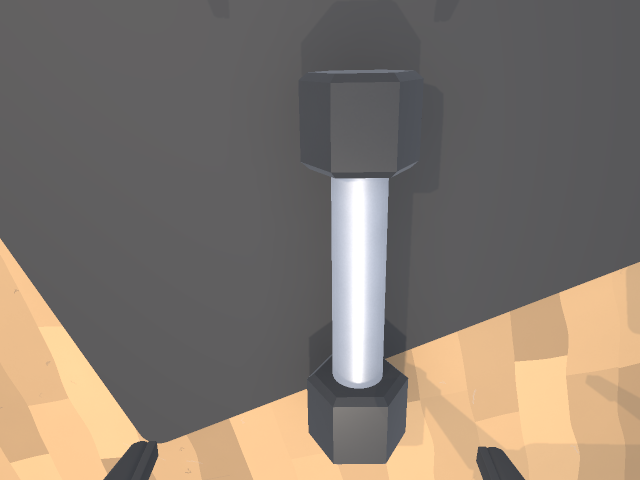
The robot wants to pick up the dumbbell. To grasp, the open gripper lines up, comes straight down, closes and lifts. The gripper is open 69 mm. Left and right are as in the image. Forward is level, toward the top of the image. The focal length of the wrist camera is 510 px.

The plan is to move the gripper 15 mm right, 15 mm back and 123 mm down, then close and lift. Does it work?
Yes.

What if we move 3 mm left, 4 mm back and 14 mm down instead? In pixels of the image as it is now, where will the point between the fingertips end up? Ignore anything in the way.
[306, 422]

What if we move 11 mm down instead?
[317, 415]
